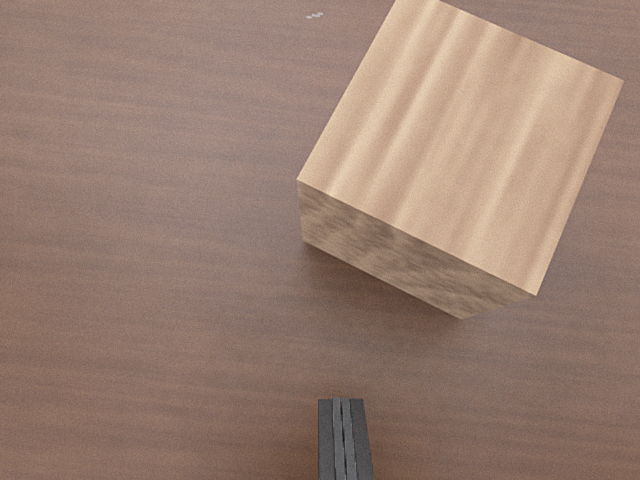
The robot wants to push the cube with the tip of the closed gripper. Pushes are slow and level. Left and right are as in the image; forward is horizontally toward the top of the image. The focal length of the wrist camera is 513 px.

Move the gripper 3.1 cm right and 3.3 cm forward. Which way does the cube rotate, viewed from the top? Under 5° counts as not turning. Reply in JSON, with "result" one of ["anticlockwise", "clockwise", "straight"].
{"result": "anticlockwise"}
